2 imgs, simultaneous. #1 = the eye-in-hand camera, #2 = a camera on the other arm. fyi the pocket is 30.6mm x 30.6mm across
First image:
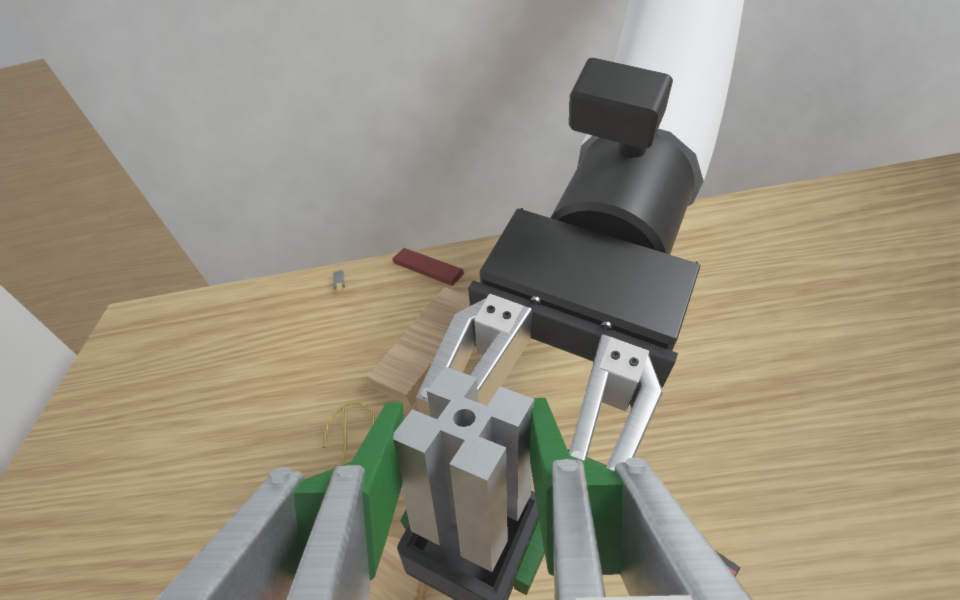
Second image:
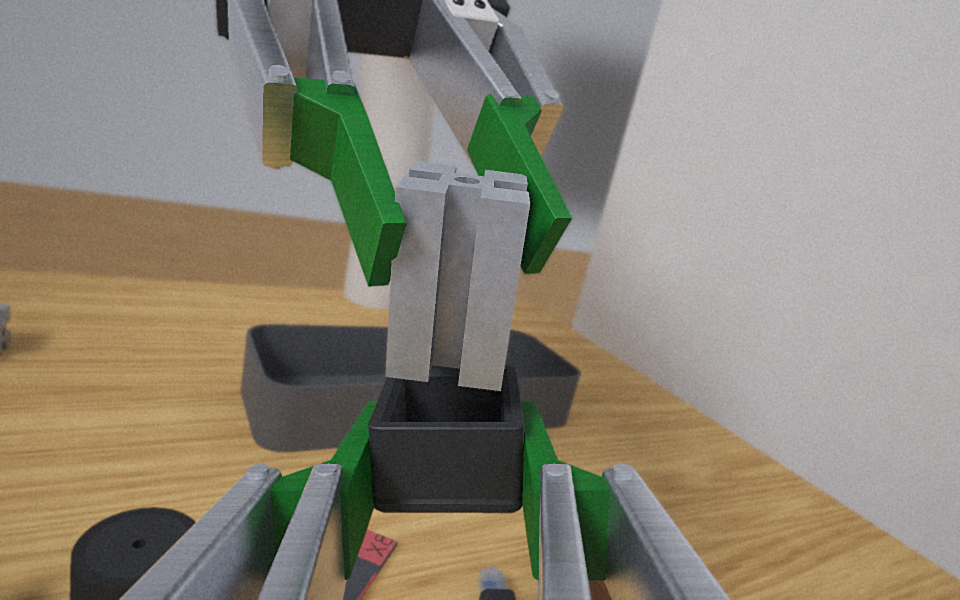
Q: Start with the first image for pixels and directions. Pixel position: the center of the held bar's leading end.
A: (472, 512)

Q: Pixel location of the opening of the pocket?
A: (472, 523)

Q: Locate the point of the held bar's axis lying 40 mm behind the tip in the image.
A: (466, 439)

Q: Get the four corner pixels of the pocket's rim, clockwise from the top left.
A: (454, 468), (528, 503), (493, 585), (413, 543)

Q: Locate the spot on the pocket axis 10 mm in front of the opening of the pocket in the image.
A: (472, 512)

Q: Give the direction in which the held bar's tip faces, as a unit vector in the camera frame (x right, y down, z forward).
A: [0.04, 0.77, 0.63]

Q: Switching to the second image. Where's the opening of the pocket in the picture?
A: (450, 392)

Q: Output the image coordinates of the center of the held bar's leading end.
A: (448, 354)

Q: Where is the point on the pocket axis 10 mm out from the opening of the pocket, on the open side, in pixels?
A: (449, 360)

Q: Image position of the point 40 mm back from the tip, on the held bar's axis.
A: (463, 218)

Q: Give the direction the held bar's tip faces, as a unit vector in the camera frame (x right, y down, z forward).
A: [-0.12, 0.90, 0.42]

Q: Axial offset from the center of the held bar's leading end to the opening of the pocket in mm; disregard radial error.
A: 11.7 mm

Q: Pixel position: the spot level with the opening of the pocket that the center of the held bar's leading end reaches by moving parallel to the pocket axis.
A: (449, 392)

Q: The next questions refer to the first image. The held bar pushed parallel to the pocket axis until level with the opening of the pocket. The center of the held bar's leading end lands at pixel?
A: (472, 524)

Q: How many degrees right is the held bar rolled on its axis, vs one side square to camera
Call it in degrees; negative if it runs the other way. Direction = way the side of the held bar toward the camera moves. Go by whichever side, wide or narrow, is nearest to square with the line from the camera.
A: -33

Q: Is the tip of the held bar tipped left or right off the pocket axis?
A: right

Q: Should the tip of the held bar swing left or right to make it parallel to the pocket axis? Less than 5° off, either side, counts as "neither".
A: neither

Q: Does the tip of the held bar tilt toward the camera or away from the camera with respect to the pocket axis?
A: toward

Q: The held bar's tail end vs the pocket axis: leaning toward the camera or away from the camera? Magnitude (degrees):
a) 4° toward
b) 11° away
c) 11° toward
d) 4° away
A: b

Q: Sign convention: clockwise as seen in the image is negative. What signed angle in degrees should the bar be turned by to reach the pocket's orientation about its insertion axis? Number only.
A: 2

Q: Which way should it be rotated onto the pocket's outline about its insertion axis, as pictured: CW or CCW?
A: CCW

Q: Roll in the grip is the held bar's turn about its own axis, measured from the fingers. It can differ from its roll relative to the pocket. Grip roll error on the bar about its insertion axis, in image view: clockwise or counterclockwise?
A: clockwise

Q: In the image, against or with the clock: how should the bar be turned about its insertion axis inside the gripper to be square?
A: against the clock

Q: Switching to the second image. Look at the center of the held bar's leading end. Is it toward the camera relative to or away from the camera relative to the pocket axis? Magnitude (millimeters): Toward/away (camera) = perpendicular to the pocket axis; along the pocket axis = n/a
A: away, 0.3 mm

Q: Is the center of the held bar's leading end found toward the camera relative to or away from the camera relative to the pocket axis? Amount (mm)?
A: away, 0.3 mm
